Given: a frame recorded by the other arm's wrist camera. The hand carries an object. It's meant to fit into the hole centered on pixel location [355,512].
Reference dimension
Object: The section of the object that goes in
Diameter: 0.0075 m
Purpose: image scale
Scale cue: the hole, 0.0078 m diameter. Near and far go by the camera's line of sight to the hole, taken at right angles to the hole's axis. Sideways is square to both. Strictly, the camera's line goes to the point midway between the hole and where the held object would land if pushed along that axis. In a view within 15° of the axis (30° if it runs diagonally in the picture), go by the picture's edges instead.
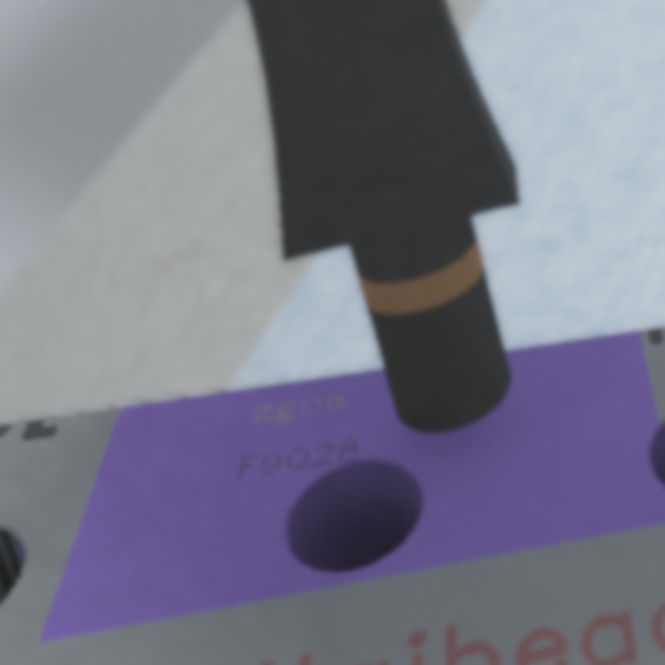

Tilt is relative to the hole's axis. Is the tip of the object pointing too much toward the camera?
Yes
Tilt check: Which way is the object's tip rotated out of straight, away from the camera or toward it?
The tip is rotated 11° toward the camera.
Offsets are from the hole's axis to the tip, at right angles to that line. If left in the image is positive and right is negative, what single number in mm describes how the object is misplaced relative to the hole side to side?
-6.8 mm
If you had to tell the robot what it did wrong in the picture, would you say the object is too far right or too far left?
I'd say it's too far right.
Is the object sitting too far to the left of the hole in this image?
No
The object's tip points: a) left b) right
b
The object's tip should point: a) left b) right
a
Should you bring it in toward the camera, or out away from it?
In toward the camera
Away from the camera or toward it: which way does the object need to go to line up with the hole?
toward
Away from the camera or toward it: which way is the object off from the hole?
away
